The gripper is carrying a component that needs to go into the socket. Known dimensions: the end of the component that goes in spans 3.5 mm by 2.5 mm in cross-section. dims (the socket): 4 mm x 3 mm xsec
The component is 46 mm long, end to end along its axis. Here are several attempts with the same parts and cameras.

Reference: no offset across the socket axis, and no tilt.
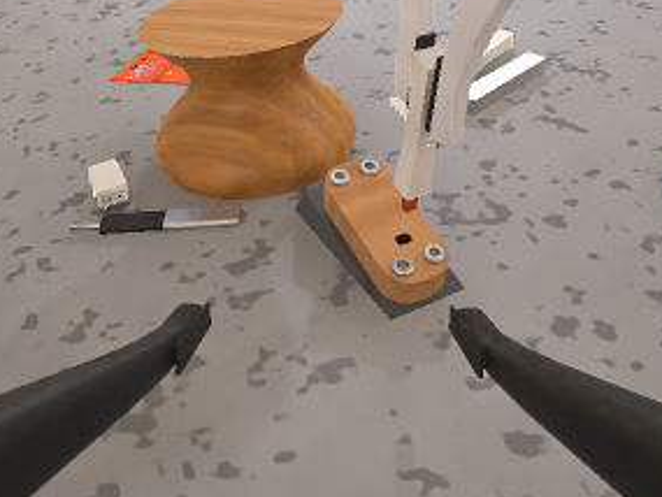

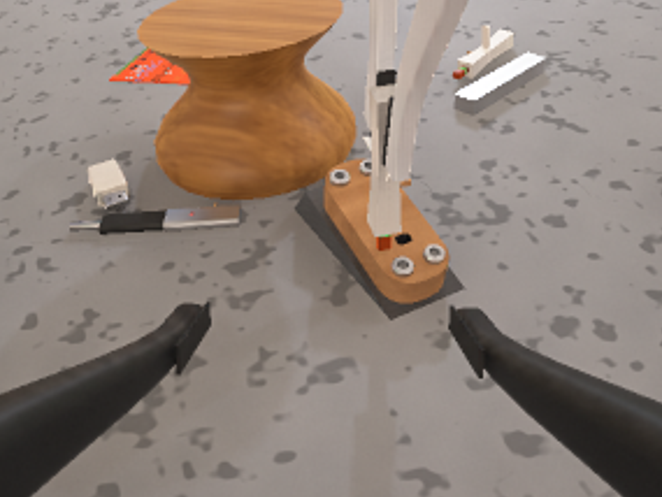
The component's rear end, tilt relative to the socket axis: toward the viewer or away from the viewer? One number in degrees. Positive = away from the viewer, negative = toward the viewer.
6
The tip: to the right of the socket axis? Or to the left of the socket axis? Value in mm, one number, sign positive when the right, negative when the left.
-5
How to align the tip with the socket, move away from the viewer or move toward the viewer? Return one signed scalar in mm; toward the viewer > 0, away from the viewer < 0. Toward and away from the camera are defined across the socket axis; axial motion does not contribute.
-4
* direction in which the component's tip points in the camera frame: [-0.03, 0.76, 0.65]

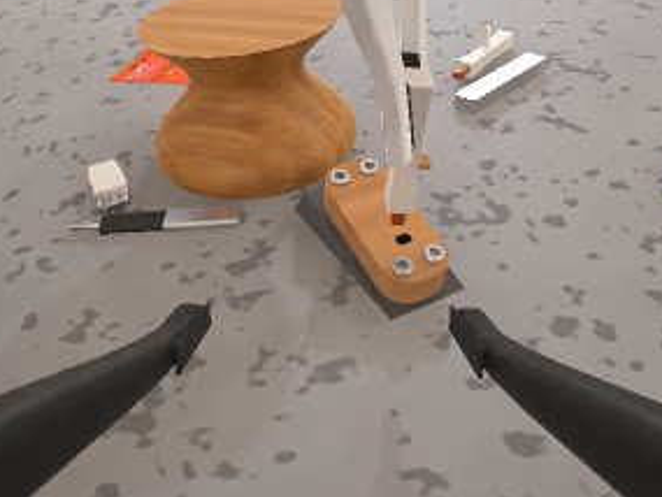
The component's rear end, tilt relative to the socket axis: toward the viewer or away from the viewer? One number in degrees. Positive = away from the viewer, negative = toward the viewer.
-1
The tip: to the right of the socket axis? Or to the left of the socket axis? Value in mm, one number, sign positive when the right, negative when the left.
-2
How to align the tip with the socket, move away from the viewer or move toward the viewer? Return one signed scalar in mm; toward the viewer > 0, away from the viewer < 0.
-1
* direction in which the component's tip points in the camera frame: [-0.08, 0.67, 0.74]

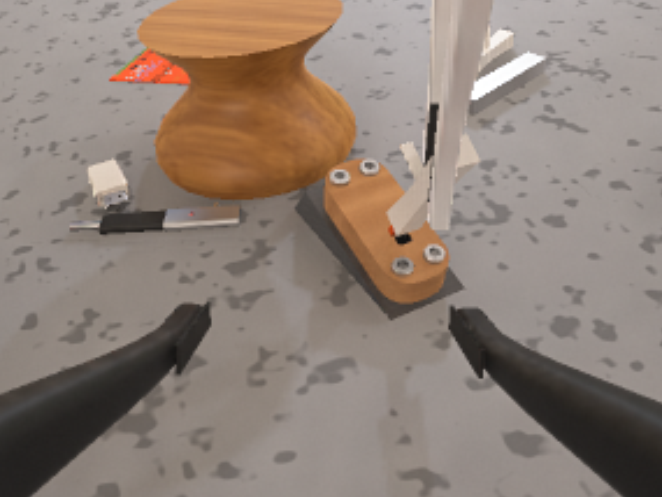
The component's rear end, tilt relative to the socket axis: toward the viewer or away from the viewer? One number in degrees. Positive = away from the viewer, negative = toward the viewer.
-17
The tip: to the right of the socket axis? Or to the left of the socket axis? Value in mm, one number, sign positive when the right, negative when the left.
-2
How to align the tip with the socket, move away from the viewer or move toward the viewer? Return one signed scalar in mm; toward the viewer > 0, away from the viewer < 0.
2
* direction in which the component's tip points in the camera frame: [-0.29, 0.39, 0.87]

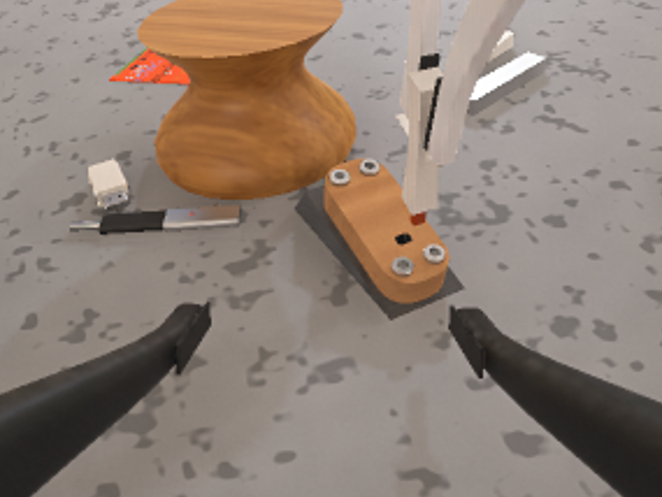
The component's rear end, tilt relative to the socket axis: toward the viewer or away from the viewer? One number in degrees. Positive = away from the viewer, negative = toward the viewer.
-2
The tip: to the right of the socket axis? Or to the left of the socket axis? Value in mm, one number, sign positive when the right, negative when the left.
3
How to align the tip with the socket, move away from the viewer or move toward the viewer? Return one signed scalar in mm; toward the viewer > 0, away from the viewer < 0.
1
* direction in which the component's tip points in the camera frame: [-0.03, 0.66, 0.75]

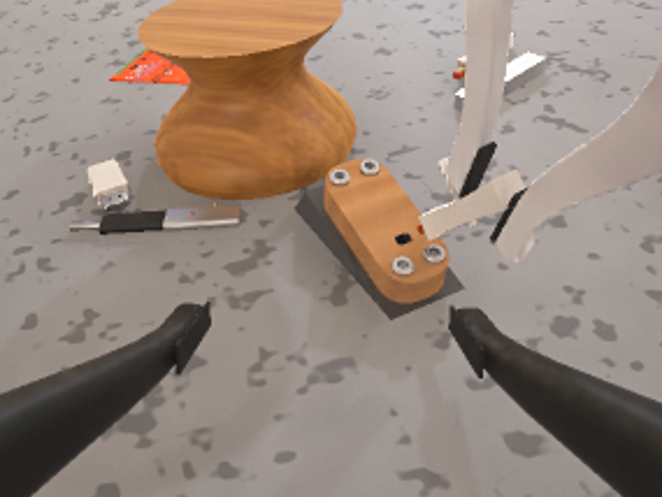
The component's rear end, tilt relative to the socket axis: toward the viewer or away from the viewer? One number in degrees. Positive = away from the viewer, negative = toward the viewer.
-27
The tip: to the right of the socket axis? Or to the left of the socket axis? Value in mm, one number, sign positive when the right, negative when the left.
5
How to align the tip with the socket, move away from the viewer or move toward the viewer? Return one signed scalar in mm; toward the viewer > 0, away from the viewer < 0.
2
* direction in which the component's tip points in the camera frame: [-0.35, 0.20, 0.92]
